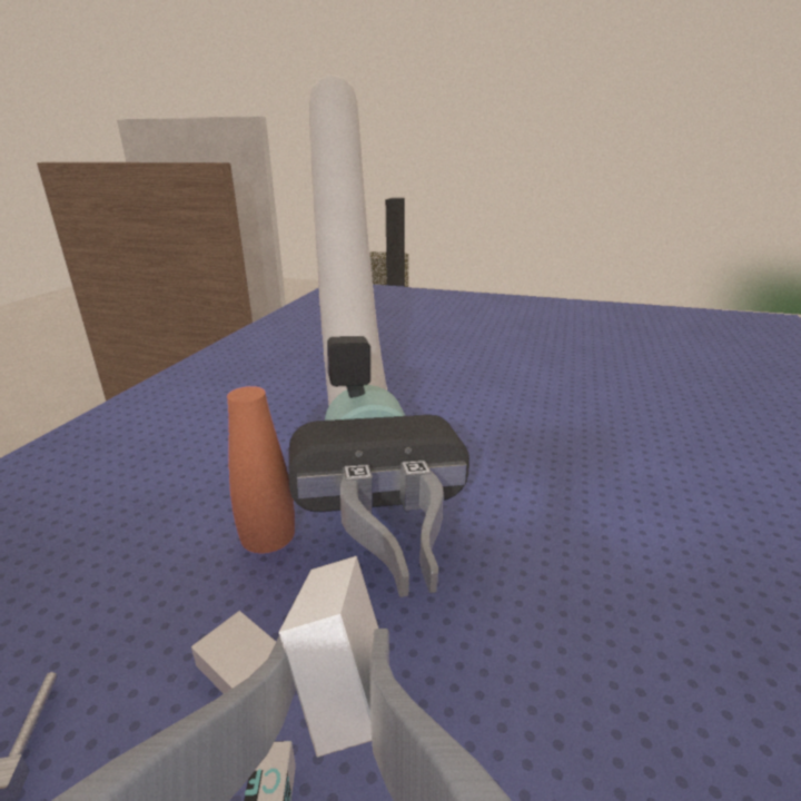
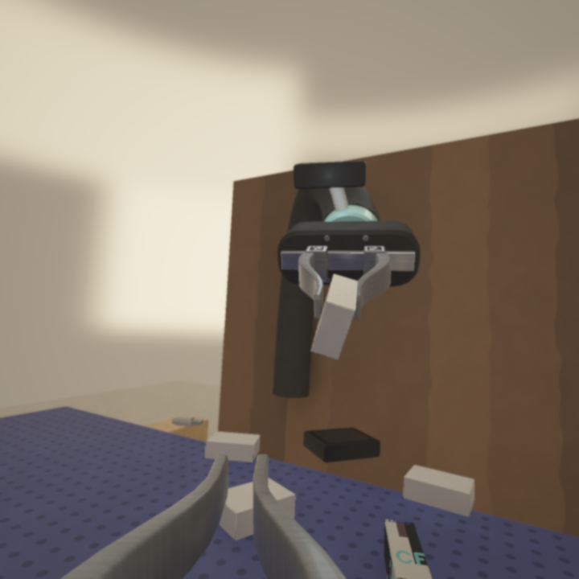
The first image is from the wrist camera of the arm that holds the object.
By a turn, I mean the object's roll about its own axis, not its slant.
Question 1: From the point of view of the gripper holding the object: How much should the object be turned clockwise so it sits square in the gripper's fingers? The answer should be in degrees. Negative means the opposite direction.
16.9

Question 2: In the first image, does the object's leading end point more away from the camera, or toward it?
Away

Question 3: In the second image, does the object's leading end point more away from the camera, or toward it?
Toward
